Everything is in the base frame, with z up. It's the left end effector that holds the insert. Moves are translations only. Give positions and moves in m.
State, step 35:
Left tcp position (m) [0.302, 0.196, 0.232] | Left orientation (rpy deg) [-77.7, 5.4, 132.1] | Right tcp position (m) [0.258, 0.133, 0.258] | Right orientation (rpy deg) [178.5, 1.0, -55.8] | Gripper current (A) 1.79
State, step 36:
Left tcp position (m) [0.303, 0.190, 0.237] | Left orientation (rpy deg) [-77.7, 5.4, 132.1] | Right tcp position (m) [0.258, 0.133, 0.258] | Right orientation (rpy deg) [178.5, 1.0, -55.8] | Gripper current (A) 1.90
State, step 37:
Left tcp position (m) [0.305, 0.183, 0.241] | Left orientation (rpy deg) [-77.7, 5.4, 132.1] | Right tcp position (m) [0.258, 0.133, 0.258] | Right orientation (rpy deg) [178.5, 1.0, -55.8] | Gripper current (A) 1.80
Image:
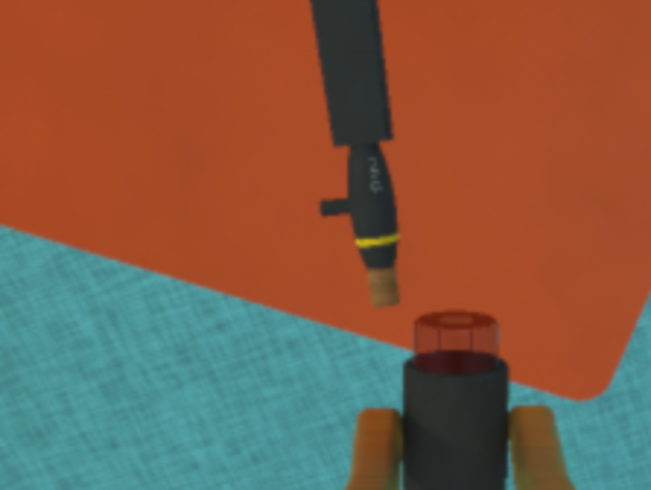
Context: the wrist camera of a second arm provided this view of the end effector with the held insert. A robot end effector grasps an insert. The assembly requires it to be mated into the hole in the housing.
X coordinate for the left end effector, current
0.305 m
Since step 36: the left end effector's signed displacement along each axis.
[0.002, -0.007, 0.004]
